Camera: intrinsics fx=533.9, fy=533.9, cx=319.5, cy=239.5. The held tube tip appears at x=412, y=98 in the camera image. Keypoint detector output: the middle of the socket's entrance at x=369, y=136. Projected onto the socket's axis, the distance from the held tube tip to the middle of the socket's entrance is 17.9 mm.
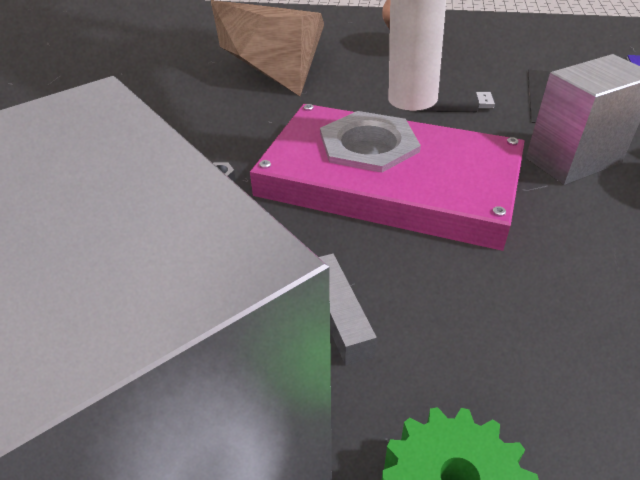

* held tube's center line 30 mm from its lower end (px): x=416, y=34
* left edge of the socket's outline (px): x=341, y=135
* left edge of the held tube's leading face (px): x=388, y=98
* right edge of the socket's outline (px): x=397, y=138
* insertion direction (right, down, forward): [0.02, 0.73, 0.68]
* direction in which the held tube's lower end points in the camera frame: [0.07, 0.74, 0.67]
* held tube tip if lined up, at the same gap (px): x=370, y=103
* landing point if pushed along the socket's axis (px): x=409, y=131
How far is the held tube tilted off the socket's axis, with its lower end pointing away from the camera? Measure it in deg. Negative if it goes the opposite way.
0
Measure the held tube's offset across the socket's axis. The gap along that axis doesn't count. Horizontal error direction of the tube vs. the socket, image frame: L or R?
R
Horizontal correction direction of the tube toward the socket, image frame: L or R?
L
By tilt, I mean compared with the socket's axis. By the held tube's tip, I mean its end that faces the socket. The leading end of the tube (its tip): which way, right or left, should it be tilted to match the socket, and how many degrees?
Left, 3°
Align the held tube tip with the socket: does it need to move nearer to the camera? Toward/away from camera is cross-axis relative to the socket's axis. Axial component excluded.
yes
